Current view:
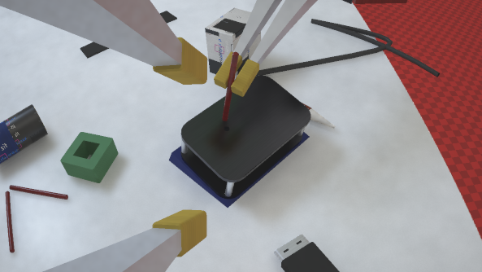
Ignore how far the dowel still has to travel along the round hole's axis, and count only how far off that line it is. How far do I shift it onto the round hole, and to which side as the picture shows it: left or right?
2.5 mm to the right
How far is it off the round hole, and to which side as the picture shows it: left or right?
2.5 mm to the left
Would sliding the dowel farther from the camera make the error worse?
Yes
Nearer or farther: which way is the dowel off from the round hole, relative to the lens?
Farther
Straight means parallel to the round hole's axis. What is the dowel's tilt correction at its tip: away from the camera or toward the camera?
The tip needs 4.9° away from the camera.
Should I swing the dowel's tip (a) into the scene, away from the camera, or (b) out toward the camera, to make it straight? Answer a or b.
a
